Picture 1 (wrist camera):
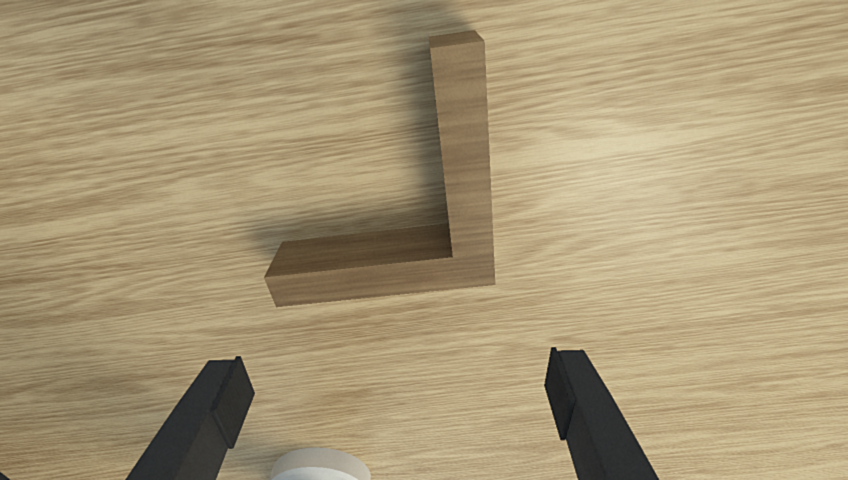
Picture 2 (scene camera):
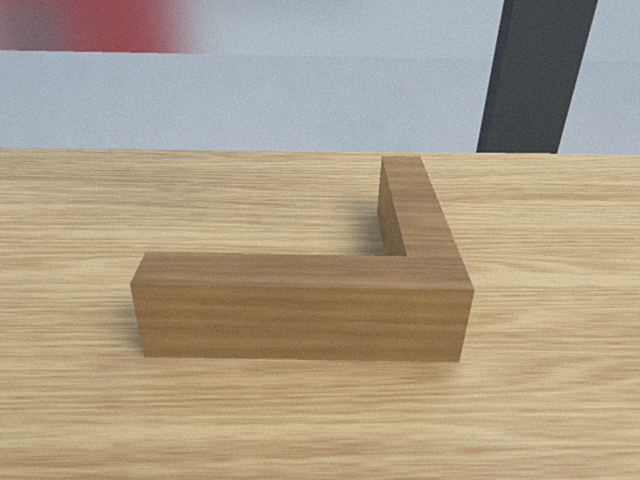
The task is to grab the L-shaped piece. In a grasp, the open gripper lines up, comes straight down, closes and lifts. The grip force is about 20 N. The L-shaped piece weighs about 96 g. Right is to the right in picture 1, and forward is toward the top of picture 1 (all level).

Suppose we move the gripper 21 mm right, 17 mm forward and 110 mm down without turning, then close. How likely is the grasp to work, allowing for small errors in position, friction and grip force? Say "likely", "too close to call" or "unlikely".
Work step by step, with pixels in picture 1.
Open fingertips: (363, 164) and (537, 159)
Their height above the table: 21 mm
Way in: clear.
The fingers overlap it by 13 mm from their tips.
Width at the pads: 22 mm
Once gripped, the pads press on it head-on.
Weight: about 96 g
Center of mass: (415, 216), 40 mm horizontally from the middle of where it's gripped
The pads can hold that.
Answer: likely
